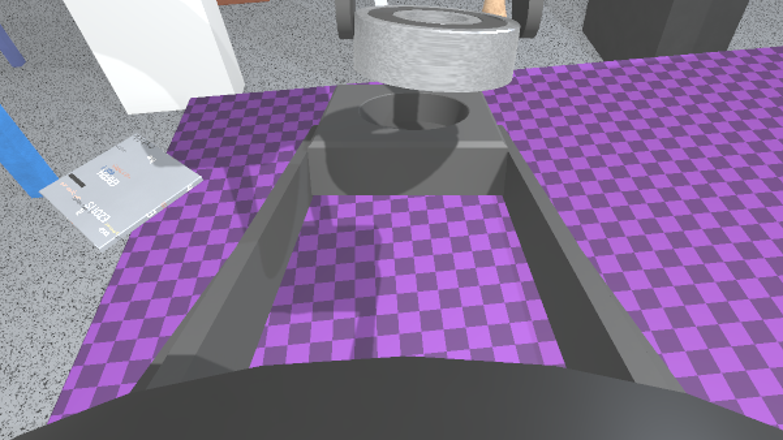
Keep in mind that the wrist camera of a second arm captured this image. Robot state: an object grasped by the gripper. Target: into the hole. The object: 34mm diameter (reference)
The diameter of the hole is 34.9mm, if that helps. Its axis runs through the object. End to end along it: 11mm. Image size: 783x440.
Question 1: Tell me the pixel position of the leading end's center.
(432, 68)
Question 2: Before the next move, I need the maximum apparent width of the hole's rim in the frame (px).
110 px
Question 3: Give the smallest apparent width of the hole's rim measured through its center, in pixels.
37 px
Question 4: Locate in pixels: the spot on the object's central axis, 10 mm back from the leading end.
(436, 21)
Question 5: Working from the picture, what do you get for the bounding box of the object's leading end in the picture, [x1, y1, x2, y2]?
[353, 51, 512, 92]
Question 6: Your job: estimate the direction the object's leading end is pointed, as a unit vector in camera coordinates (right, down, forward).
[-0.07, 0.92, 0.39]
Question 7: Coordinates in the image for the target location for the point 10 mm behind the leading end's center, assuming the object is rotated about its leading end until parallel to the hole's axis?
(433, 21)
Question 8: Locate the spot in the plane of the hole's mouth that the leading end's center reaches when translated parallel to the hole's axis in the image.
(430, 170)
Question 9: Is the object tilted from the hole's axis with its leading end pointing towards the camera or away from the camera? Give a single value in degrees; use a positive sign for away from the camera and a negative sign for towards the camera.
-1
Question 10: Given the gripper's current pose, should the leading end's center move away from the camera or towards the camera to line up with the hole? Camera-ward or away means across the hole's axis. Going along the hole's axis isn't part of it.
away
